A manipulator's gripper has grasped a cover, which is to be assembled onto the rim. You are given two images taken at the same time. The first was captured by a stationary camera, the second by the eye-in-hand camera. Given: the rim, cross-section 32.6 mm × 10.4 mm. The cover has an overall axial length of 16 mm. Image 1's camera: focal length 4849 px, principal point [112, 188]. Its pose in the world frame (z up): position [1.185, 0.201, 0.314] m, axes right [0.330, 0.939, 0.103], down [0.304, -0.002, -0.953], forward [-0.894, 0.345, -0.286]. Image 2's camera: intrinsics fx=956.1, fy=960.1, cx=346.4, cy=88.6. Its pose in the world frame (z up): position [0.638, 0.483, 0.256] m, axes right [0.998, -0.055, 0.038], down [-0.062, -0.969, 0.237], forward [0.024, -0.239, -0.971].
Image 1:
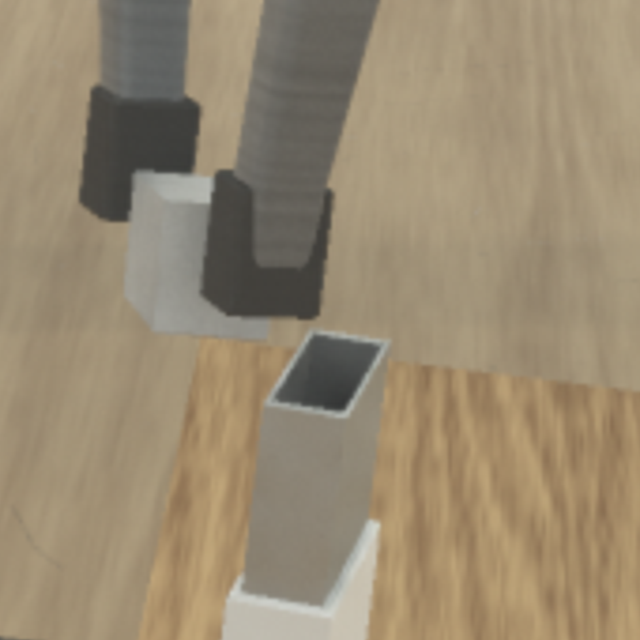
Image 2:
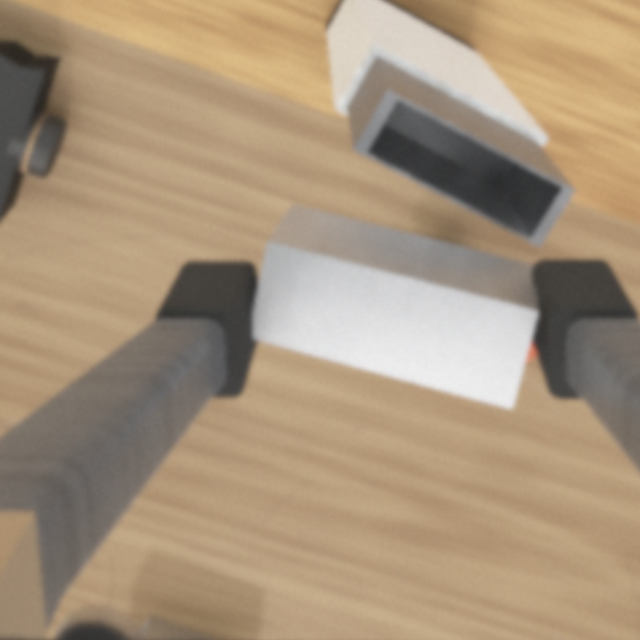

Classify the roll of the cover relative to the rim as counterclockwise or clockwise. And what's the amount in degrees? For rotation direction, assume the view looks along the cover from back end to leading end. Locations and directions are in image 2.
17 degrees counterclockwise

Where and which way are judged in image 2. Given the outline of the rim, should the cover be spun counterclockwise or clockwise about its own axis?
clockwise
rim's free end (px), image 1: [328, 372]
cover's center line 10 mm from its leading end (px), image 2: [394, 304]

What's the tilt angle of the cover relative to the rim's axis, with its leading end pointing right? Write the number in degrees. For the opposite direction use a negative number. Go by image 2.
10

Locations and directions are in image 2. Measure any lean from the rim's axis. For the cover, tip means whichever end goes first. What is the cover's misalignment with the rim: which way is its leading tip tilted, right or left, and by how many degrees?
Right, 10 degrees

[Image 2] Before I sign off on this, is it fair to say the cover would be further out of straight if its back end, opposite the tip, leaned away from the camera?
No
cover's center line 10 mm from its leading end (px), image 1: [200, 239]
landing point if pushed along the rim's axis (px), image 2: [399, 266]
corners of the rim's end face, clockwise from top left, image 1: [311, 328], [390, 341], [346, 418], [263, 404]
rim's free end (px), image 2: [465, 170]
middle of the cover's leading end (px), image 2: [401, 276]
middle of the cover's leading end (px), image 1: [193, 318]

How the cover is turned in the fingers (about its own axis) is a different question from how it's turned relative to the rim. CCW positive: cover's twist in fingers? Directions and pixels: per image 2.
-13°
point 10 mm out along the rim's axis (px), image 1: [337, 296]

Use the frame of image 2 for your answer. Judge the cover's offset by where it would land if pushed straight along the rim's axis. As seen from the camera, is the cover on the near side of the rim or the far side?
far
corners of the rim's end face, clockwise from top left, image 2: [387, 89], [576, 190], [539, 247], [353, 150]
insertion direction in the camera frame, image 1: [-0.10, 0.95, 0.29]
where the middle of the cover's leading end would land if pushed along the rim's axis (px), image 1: [190, 345]
